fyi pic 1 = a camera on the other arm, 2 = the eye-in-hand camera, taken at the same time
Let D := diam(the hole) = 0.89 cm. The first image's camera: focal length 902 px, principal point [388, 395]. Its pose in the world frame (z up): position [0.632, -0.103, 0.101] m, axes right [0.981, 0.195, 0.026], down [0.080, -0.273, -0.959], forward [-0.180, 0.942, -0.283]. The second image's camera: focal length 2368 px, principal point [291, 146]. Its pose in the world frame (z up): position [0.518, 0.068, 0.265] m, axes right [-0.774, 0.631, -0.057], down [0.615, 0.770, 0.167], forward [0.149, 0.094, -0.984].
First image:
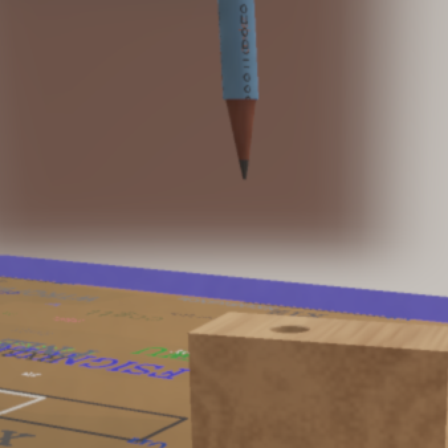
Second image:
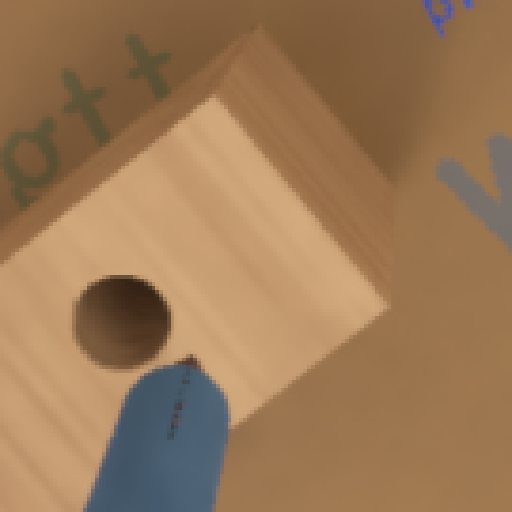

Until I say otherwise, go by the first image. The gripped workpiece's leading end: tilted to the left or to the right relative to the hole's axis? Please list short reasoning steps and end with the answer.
Leading end at [244, 179]
30 mm back along its center line: [237, 35]
If it were straight, that would be at [242, 34]
The difference has a component of 4.6 px to the left
At about 4.76 px/mm, that's 4.6 / 4.76 = 1.0 mm
Its tail end leans asin(1.0 / 30) = 2° that way, so its leading end points to the right
So: Right

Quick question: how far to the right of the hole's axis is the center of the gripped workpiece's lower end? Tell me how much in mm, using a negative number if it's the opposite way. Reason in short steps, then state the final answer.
Leading end at [244, 179], hole at [289, 328]
Gap along the axis ≈ 32.7 mm
Pushed straight in, it lands at [247, 323]
Its miss has a component of 42.0 px to the left
Scale that way ≈ 4.38 px/mm
Offset = 42.0 / 4.38 = 9.6 mm
So: -9.6

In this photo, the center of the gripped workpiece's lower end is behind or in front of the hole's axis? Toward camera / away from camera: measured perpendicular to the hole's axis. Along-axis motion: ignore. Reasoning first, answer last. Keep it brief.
The first image: leading end at [244, 179], hole at [289, 328]
The second image: leading end at [191, 359], hole at [121, 322]
Let g be the gap along the axis, d the offset away from the first image's camera, and s the offset to the right in the first image
s ≈ -9.6 mm
In the first image it looks 33.1 mm out along the axis: 0.98 g + 0.21 d + 0.01 s = 33.1
In the second image it looks 6.1 mm across the axis (right is positive): 1.0 d - 0.08 s = 6.1
Solving: g = 32.7 mm, d = 5.3 mm
So: Behind

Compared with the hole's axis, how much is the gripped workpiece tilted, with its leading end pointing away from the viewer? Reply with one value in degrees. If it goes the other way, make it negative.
-1
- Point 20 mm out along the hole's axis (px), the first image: [289, 240]
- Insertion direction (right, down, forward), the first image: [-0.03, 0.96, 0.28]
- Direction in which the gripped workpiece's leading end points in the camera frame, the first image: [0.01, 0.96, 0.27]
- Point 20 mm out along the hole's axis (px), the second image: [91, 380]
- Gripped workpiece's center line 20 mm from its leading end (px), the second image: [172, 429]
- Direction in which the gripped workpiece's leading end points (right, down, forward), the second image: [0.02, -0.15, 0.99]
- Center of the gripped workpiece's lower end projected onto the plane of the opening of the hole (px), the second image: [227, 267]

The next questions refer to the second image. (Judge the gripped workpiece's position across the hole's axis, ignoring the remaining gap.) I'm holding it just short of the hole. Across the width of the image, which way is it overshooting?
To the right.
